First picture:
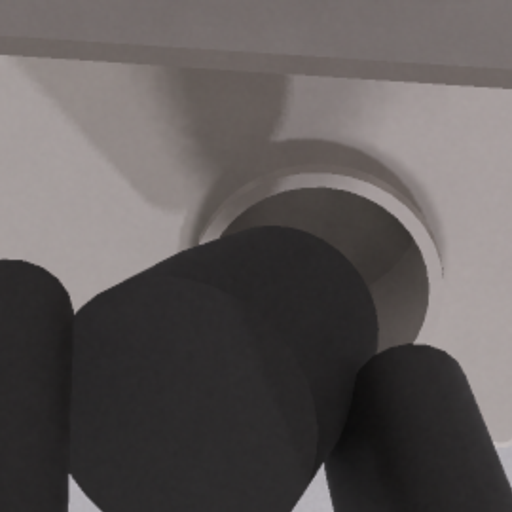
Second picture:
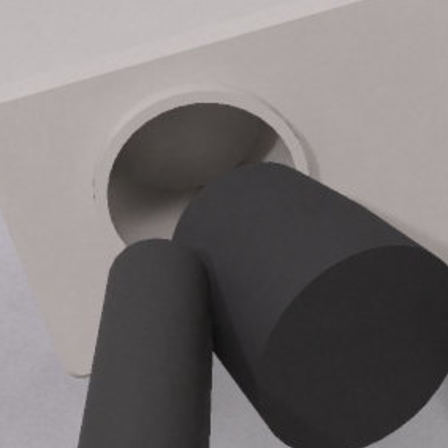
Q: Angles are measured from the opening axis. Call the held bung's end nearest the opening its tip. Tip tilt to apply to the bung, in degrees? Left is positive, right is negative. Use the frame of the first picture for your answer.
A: +17°

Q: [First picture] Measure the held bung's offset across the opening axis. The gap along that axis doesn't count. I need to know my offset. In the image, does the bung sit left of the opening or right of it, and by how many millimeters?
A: Left of it, 3.4 mm

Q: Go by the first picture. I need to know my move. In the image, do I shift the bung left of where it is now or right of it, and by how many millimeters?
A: Right of it, 3.4 mm

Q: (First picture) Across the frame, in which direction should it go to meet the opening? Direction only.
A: right

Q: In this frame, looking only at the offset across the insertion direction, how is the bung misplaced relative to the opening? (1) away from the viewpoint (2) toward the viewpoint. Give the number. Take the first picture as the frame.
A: 2

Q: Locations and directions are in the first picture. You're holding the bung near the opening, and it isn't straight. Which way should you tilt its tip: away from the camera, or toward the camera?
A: toward

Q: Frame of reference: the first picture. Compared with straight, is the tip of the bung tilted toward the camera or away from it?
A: The tip is tilted 5° away from the camera.

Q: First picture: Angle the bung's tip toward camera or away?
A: toward
